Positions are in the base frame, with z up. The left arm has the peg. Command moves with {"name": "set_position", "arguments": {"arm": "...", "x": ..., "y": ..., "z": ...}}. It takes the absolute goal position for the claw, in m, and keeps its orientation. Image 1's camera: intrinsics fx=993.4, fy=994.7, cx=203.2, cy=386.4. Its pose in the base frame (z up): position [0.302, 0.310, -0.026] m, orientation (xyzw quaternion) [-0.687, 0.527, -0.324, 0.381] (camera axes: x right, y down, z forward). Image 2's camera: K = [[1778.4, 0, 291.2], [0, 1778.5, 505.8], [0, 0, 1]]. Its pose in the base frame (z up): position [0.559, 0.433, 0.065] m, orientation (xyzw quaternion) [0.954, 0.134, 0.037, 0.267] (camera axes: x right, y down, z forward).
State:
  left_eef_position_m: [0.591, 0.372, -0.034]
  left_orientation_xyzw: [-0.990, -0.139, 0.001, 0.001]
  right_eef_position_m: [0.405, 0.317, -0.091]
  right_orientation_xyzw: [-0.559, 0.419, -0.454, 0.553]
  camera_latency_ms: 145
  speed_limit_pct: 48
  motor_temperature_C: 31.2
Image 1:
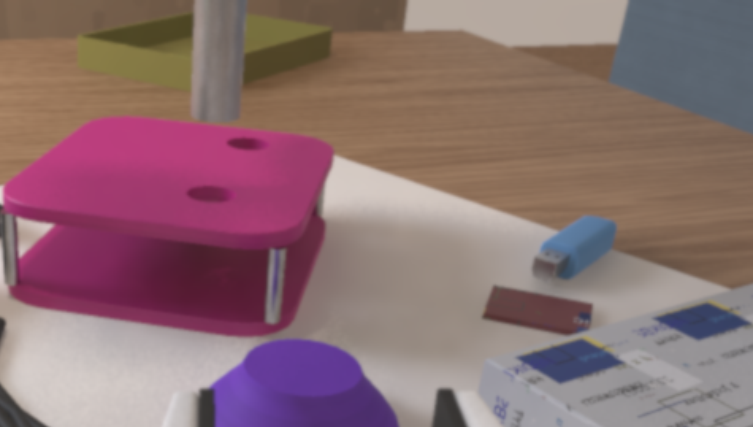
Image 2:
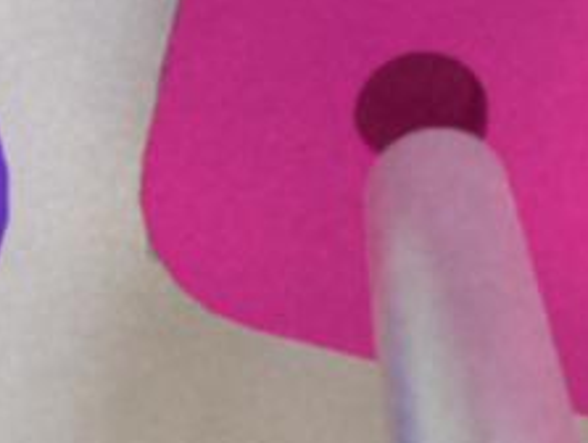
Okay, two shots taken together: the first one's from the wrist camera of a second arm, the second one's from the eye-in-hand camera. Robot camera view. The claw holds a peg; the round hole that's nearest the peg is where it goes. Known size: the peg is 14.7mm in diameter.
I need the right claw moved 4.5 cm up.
{"name": "set_position", "arguments": {"arm": "right", "x": 0.405, "y": 0.317, "z": -0.046}}
